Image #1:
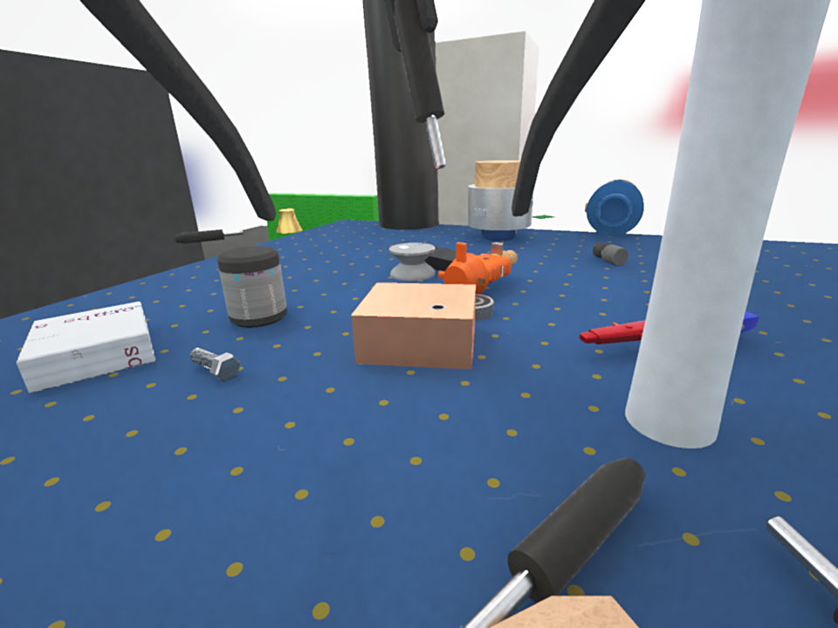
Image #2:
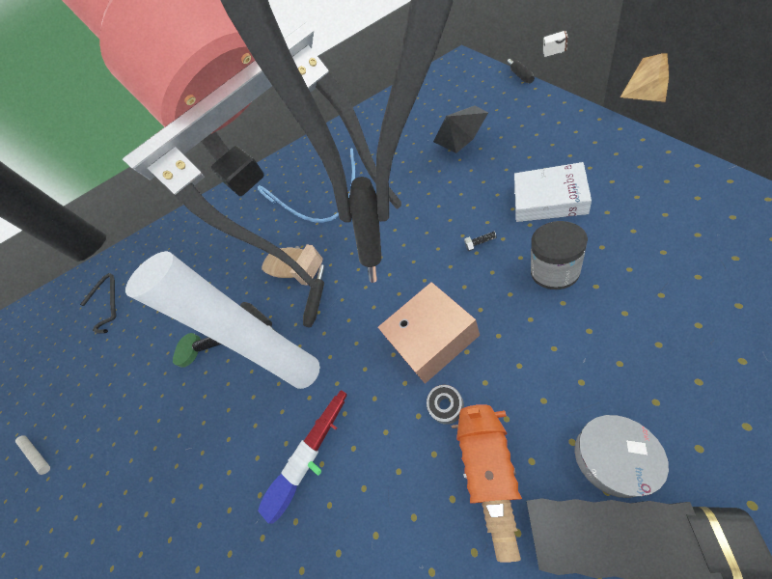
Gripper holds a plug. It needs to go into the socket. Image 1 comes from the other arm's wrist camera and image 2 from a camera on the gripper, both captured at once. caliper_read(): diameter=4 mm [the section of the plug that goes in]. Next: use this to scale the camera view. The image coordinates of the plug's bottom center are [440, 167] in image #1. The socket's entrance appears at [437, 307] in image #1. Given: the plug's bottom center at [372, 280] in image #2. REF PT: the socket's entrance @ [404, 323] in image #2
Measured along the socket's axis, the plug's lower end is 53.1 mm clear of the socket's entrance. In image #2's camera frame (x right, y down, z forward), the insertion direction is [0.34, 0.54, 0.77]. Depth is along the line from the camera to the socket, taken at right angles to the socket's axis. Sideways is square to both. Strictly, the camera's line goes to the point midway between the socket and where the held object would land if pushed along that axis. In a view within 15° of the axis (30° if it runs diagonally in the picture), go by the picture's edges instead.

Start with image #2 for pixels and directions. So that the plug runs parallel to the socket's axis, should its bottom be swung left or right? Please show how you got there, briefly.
Bottom at [372, 280]
50 mm back along its center line: [363, 205]
If it were straight, that would be at [324, 206]
The difference has a component of 33.4 px right
At about 2.65 px/mm, that's 33.4 / 2.65 = 12.6 mm
Its top leans asin(12.6 / 50) = 15° that way, so its bottom points left
Final answer: Right
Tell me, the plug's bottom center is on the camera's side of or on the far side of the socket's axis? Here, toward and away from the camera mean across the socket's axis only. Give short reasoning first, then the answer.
Image #2: bottom at [372, 280], socket at [404, 323]
Image #1: bottom at [440, 167], socket at [437, 307]
Let g be the gap along the axis, d the offset away from image #2's camera, and s the offset to the right in image #2
s ≈ -1.1 mm
In image #2 it looks 26.8 mm out along the axis: 0.54 g + 0.84 d = 26.8
In image #1 it looks 50.2 mm out along the axis: 0.93 g - 0.35 d + 0.09 s = 50.2
Solving: g = 53.2 mm, d = -2.3 mm
Final answer: Camera's side
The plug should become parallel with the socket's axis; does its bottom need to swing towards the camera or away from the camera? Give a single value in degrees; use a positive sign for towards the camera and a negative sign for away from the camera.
11
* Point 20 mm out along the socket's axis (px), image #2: [393, 308]
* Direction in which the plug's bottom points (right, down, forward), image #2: [0.03, 0.53, 0.85]
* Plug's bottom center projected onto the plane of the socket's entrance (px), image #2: [404, 327]
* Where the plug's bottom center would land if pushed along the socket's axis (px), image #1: [442, 305]
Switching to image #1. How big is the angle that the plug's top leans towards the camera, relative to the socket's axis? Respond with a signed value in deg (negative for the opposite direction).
-14
